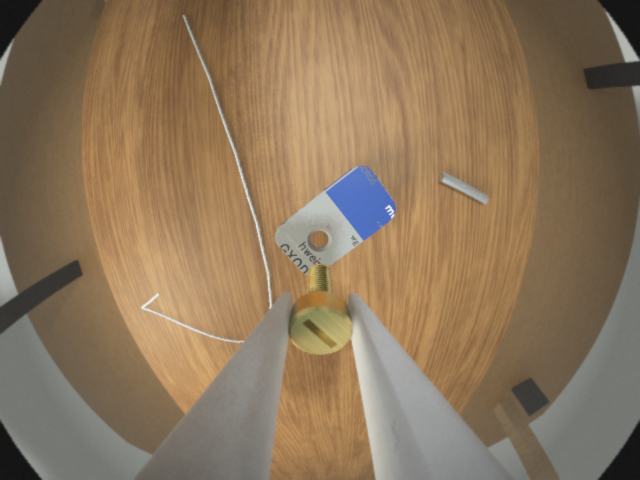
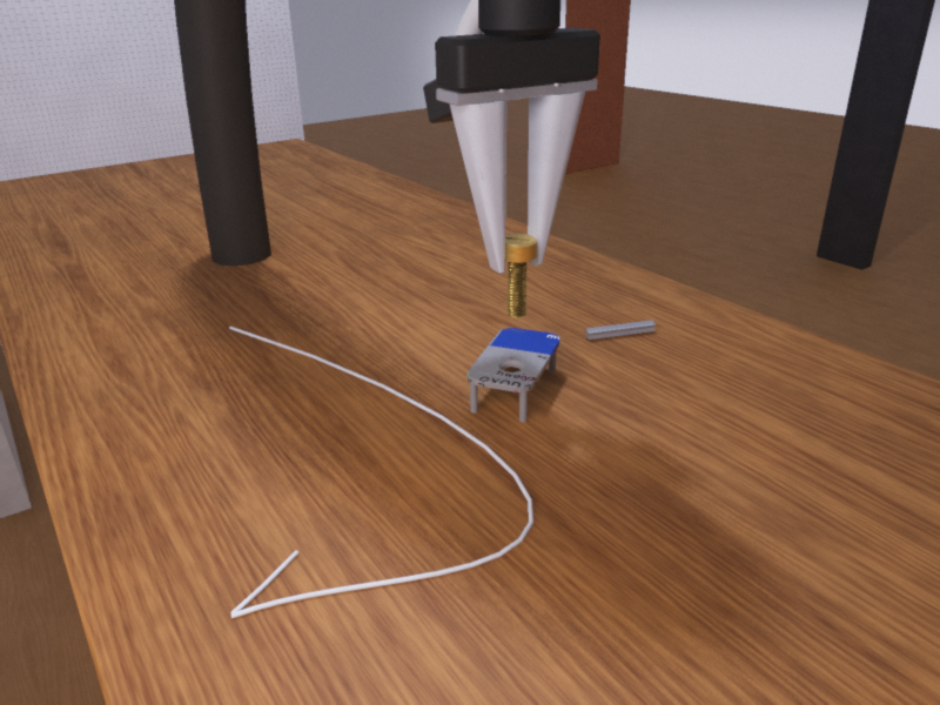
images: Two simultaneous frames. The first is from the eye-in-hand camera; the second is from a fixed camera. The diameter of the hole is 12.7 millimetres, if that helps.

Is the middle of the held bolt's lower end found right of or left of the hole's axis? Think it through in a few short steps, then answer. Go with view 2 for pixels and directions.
Tip at (516, 314), hole at (511, 366)
Gap along the axis ≈ 38.8 mm
Pushed straight in, it lands at (516, 370)
Its miss has a component of 4.5 px right
Scale that way ≈ 1.56 px/mm
Offset = 4.5 / 1.56 = 2.9 mm
Answer: right
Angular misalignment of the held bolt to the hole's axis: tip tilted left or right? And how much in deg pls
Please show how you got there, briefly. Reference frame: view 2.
Tip at (516, 314)
30 mm back along its center line: (517, 269)
If it were straight, that would be at (517, 269)
The difference has a component of 0.0 px left
At about 1.67 px/mm, that's 0.0 / 1.67 = 0.0 mm
Its rear end leans asin(0.0 / 30) = 0° that way
Answer: 0°
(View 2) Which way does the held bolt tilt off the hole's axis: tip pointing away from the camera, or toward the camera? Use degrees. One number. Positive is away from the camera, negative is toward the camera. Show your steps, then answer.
If it were straight, the held bolt would be seen about 66° from end-on
It's seen about 66° from end-on
Its rear end leans 66 - 66 = 0°
Answer: 0
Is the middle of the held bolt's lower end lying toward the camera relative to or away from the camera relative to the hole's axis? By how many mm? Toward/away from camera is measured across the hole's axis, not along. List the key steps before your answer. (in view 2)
View 2: tip at (516, 314), hole at (511, 366)
View 1: tip at (319, 273), hole at (319, 240)
Let g be the gap along the axis, d the offset away from view 2's camera, and s the offset to the right in view 2
s ≈ 2.9 mm
In view 2 it looks 31.8 mm out along the axis: 0.88 g + 0.47 d = 31.8
In view 1 it looks 17.4 mm out along the axis: 0.3 g - 0.77 d + 0.56 s = 17.4
Solving: g = 39.0 mm, d = -5.3 mm
Answer: toward, 5.3 mm
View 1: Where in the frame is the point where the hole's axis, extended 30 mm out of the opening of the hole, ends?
(320, 256)
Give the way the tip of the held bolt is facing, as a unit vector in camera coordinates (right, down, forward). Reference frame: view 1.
[-0.01, -0.30, 0.95]
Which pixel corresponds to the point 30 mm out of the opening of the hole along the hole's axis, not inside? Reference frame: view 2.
(511, 324)
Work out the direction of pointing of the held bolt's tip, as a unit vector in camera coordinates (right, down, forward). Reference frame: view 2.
[0.03, 0.89, 0.46]
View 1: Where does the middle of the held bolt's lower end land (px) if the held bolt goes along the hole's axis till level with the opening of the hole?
(318, 248)
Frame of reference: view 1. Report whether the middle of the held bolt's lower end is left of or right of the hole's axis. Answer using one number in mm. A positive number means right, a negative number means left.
-0.6
